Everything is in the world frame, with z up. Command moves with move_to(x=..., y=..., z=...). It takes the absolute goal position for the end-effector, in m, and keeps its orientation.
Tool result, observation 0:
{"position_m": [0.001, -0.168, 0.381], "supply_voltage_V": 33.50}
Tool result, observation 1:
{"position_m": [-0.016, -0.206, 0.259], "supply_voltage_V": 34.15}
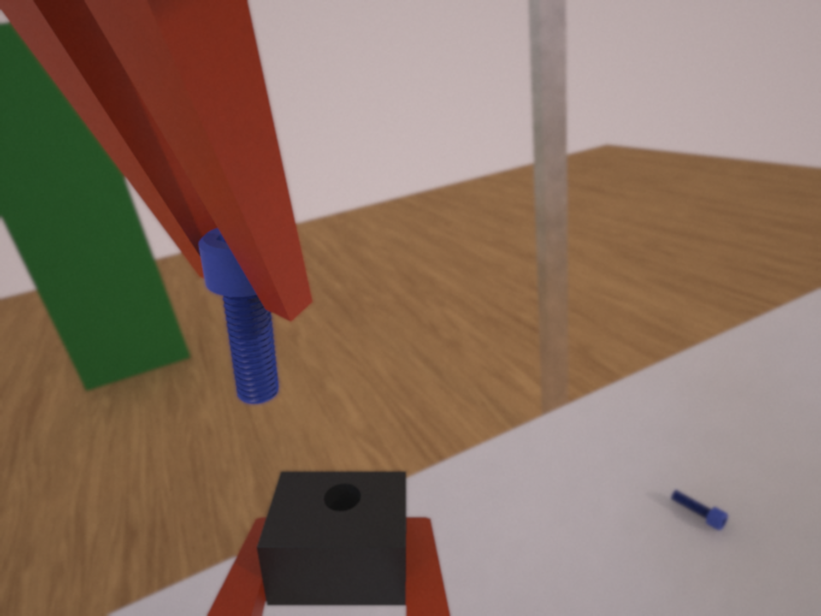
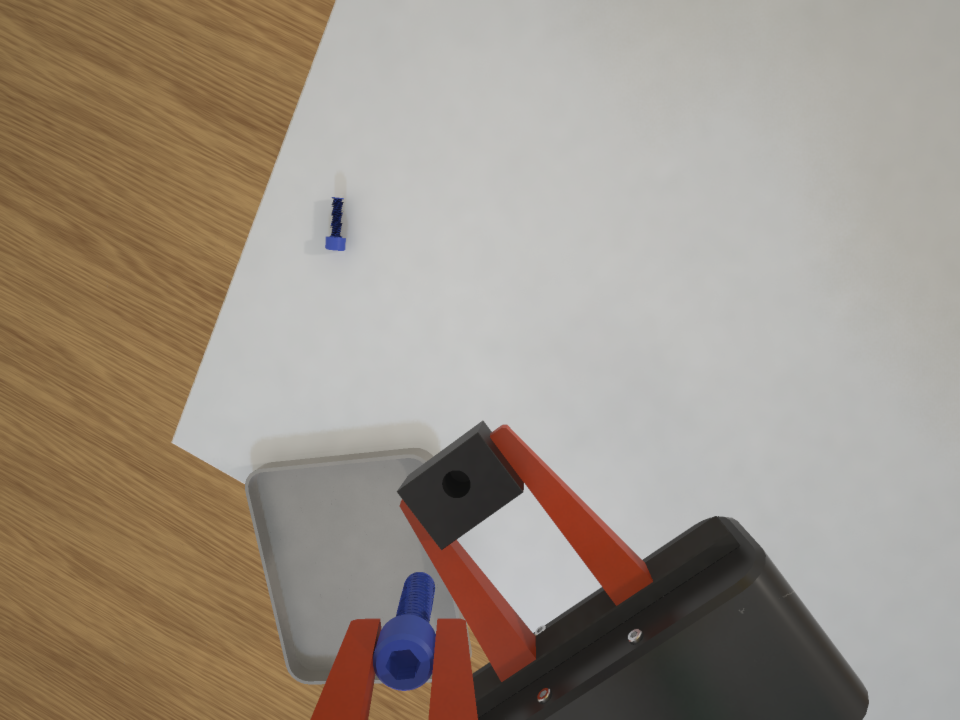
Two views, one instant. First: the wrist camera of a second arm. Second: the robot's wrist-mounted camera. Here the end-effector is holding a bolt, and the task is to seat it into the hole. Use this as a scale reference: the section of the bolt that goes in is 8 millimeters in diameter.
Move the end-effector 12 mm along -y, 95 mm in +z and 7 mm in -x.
move_to(x=-0.023, y=-0.218, z=0.354)
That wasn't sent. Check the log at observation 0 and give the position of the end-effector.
[0.001, -0.168, 0.381]
